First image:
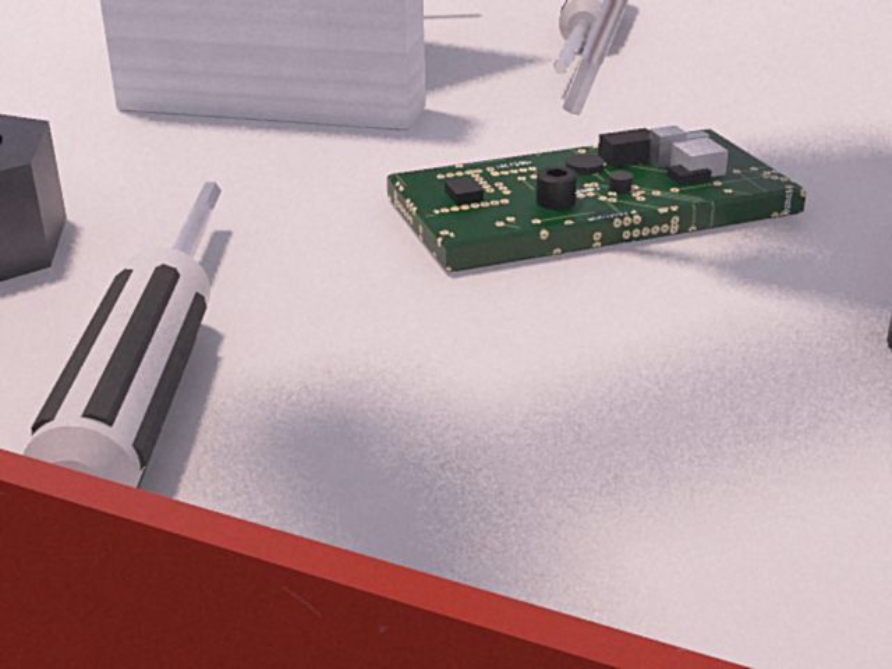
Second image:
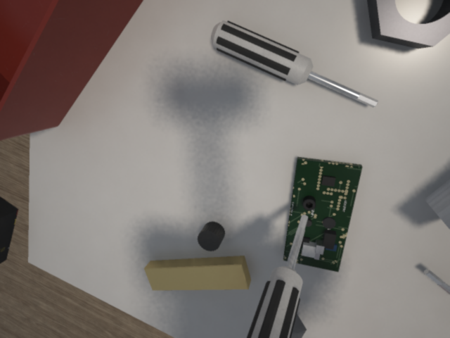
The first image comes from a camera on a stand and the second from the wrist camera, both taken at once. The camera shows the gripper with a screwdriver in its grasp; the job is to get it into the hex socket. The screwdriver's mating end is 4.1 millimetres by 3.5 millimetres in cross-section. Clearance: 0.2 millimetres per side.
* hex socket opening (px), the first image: [556, 172]
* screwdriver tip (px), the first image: [571, 110]
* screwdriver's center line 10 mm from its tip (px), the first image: [591, 59]
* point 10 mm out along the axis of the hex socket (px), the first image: [558, 121]
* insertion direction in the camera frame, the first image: [0.01, 0.87, 0.50]
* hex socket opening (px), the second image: [309, 205]
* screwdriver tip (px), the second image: [304, 217]
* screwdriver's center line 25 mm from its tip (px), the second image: [294, 251]
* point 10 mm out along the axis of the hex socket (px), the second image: [309, 213]
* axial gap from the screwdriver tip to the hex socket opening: 13 mm
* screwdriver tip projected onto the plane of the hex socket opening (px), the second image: [305, 206]
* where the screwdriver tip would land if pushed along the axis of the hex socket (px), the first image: [568, 175]
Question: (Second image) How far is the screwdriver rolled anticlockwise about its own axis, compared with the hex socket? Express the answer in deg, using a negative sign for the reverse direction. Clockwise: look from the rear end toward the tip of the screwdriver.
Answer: 3
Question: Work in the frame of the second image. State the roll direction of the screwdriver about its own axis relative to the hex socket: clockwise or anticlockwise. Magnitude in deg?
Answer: 3° anticlockwise
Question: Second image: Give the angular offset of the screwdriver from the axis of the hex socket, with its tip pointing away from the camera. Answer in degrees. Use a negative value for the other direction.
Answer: -17
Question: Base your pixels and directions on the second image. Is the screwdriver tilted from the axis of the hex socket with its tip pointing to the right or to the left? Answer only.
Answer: right
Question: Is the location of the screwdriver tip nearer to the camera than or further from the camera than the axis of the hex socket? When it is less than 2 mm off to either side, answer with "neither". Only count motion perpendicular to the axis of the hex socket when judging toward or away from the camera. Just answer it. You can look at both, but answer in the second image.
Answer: neither
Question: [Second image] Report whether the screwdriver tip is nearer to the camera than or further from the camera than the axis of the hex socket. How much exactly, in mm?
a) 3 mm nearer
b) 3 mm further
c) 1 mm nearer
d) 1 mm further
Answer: d
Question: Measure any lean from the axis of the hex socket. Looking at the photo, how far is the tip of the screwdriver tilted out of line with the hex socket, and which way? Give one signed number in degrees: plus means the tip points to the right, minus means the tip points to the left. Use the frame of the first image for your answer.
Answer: -19°
